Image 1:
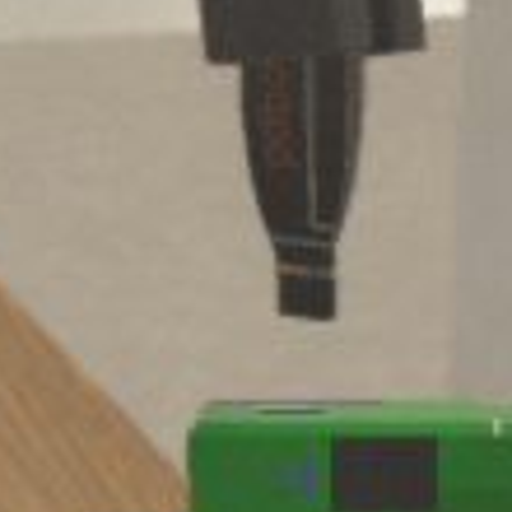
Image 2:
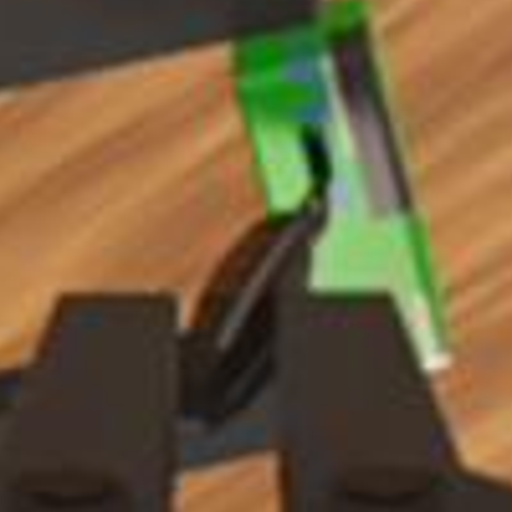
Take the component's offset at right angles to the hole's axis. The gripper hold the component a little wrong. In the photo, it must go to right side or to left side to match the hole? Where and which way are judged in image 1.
Left side

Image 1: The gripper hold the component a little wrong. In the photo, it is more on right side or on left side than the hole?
Right side

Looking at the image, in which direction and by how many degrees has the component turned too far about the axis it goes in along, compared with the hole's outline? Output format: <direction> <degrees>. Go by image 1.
clockwise 15

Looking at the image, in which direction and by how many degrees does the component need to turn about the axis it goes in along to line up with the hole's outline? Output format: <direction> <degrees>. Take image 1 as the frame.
counterclockwise 15

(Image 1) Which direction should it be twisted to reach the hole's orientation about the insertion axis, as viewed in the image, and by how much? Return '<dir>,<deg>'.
counterclockwise,15

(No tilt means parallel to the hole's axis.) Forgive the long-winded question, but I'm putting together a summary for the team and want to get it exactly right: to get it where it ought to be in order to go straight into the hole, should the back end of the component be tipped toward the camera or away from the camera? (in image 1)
Away
